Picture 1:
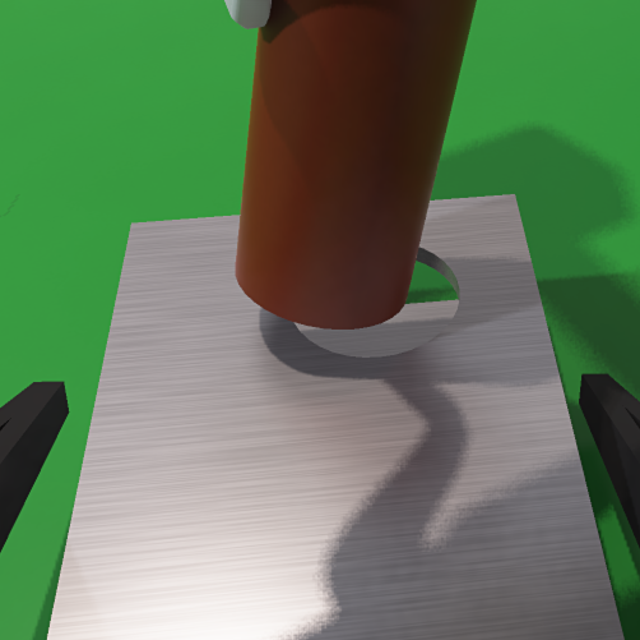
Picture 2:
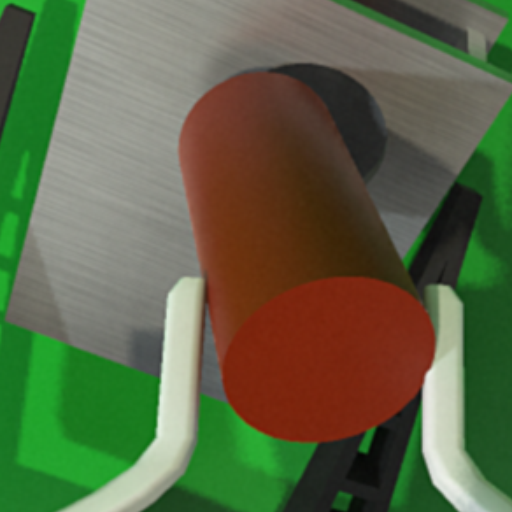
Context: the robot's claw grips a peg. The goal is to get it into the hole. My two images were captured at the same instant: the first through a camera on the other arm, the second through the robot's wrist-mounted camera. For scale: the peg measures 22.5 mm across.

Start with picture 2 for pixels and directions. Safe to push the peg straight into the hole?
No. Swing the peg's tail end 16.5 degrees to the left and 6.8 degrees away from the viewer, pivoting on its tip. Shift the peg 6.6 mm to the right. Then slide it straight in.

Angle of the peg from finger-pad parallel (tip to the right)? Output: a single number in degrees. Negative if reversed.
-13.1

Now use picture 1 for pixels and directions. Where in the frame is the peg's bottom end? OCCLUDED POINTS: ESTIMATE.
(323, 278)

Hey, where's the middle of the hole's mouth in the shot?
(374, 295)

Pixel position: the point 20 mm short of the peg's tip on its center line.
(346, 136)

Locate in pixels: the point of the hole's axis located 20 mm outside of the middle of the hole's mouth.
(361, 173)

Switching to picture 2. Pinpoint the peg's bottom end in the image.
(257, 148)

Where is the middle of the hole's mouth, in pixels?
(306, 138)

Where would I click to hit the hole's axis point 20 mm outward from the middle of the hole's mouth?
(290, 217)

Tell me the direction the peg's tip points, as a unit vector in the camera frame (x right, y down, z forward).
[-0.17, -0.64, 0.75]

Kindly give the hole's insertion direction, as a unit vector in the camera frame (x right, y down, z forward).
[0.13, -0.68, 0.72]

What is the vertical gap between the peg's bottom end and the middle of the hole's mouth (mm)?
5.1

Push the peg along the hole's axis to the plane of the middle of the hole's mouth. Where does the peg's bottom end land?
(262, 129)

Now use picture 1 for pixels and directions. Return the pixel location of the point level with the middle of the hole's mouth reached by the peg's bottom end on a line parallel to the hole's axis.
(327, 307)
